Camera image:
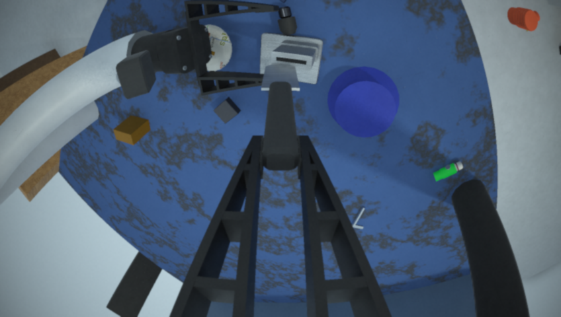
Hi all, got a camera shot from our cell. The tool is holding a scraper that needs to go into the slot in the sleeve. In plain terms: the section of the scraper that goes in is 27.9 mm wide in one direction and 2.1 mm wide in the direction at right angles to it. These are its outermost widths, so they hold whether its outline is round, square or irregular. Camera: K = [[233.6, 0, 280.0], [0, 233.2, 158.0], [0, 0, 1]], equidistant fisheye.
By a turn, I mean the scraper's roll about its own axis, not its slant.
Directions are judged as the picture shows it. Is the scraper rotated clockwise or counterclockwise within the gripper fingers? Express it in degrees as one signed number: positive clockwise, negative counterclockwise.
+1

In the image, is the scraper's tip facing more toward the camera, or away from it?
Away

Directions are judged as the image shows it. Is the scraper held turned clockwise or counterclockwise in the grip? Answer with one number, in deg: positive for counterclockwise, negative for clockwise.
-1
